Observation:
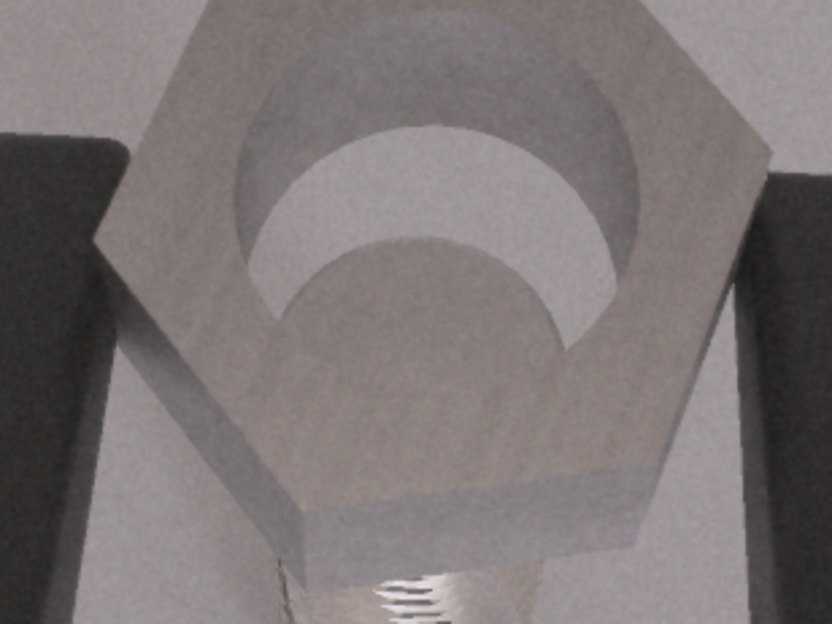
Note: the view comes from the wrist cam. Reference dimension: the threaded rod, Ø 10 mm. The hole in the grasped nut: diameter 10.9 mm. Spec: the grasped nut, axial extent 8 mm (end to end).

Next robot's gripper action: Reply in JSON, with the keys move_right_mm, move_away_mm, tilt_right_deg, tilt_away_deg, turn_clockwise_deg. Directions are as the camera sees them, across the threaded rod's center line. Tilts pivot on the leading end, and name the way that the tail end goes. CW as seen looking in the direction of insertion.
{"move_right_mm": -0.3, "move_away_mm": 0.2, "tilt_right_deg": 0, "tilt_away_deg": 0, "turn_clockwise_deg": 0}
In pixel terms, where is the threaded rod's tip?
(416, 378)
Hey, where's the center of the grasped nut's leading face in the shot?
(431, 300)
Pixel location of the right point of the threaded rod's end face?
(569, 385)
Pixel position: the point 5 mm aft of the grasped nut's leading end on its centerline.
(434, 241)
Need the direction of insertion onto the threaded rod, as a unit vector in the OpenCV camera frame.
[-0.04, 0.49, 0.87]
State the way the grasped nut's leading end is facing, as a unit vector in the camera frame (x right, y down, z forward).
[-0.04, 0.49, 0.87]
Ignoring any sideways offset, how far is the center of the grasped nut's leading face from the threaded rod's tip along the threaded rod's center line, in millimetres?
7.9 mm
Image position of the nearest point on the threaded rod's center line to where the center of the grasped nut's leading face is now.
(420, 294)
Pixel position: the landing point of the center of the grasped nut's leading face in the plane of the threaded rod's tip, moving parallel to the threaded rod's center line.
(426, 384)
